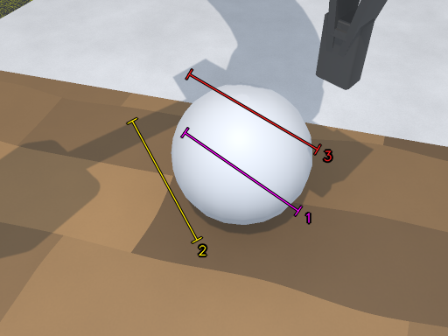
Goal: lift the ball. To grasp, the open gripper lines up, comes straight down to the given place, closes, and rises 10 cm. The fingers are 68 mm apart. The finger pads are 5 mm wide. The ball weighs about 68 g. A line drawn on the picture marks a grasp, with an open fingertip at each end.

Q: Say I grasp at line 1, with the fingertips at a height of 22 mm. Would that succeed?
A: Yes.
